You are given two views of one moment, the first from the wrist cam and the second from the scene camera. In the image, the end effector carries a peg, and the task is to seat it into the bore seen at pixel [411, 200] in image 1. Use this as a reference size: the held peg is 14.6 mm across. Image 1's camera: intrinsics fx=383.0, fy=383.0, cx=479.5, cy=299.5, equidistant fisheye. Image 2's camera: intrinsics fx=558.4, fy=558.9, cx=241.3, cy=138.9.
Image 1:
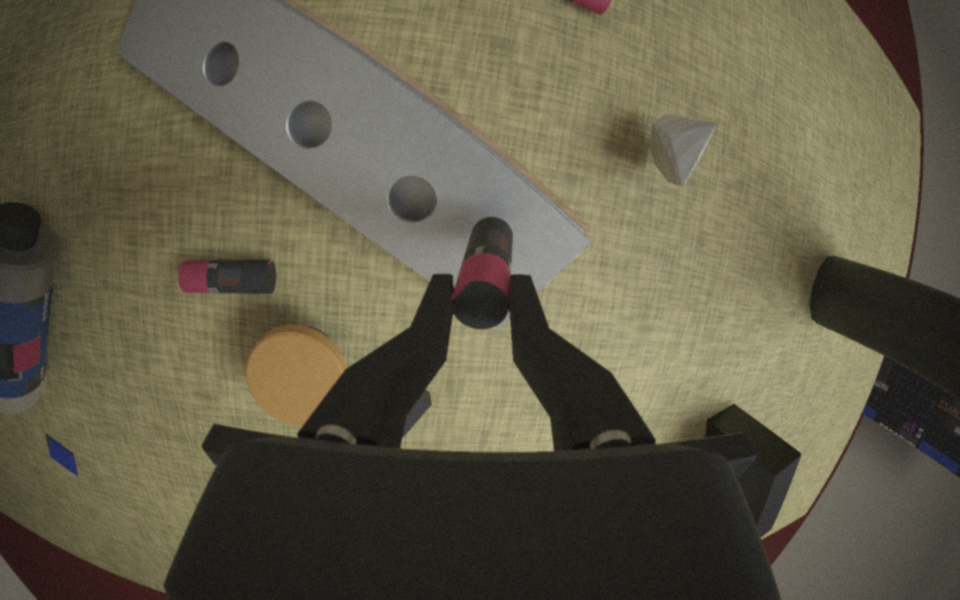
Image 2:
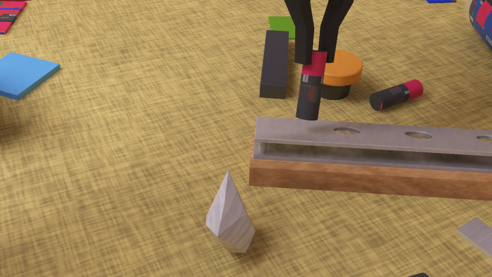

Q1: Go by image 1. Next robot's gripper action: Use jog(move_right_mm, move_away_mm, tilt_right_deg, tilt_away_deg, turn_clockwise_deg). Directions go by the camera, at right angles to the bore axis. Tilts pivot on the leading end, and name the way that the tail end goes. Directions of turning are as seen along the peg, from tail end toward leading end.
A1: jog(-31.0, -1.8, 4, -1, 0)
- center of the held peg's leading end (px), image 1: [492, 236]
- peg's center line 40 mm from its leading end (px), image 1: [481, 297]
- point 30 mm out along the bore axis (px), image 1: [392, 231]
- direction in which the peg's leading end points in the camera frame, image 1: [0.10, -0.54, 0.84]
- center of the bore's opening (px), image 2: [347, 130]
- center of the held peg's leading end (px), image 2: [306, 117]
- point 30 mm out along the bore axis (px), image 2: [351, 86]
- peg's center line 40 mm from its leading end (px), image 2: [315, 57]
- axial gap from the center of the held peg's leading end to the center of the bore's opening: 9.8 mm
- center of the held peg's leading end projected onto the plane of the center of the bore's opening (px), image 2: [305, 132]
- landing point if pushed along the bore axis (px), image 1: [491, 226]
